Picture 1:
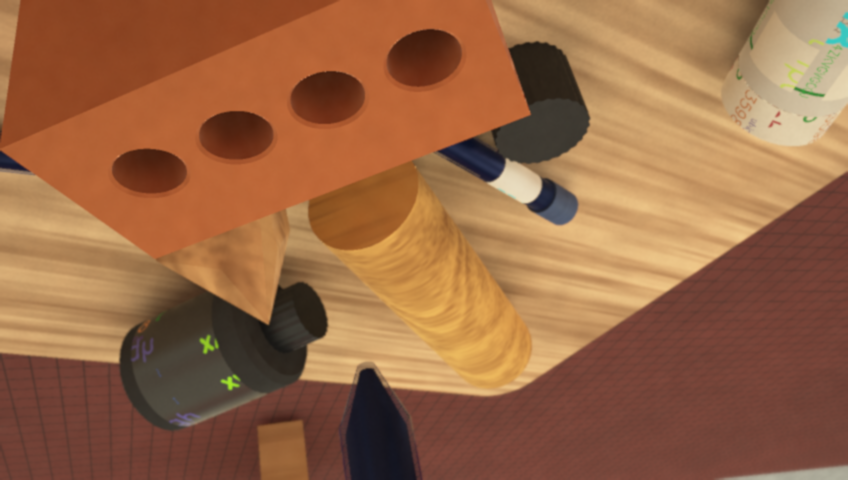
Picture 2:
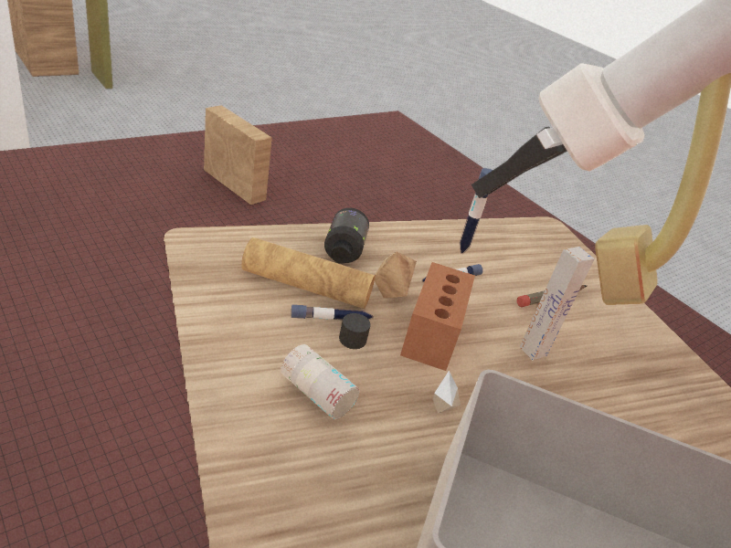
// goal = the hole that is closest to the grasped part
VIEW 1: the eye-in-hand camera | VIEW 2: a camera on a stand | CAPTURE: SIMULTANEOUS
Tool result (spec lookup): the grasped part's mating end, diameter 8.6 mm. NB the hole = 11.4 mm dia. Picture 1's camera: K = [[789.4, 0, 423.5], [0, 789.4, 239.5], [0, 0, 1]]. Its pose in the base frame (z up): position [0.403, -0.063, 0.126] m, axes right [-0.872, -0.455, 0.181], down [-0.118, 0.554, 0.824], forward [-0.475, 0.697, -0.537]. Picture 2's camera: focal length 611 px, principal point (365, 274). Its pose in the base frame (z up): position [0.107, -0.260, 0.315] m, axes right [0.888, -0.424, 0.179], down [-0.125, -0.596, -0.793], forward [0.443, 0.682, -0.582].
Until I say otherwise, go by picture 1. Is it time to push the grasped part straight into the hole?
Yes. It's lined up and straight, so slide it straight in.
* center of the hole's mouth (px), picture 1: (328, 101)
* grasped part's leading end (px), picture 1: (366, 365)
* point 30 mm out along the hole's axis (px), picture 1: (355, 268)
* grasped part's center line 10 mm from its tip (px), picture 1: (378, 444)
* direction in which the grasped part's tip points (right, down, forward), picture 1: [-0.18, -0.82, 0.54]
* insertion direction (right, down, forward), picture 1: [-0.18, -0.82, 0.54]
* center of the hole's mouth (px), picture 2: (446, 300)
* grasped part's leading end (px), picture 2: (461, 253)
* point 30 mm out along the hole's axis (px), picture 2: (456, 269)
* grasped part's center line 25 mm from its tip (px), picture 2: (471, 223)
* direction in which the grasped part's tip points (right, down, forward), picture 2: [-0.18, 0.79, 0.58]
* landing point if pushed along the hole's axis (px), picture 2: (446, 300)
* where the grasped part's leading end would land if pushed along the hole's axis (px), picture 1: (325, 103)
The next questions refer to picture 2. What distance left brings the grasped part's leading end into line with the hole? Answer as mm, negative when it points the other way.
0
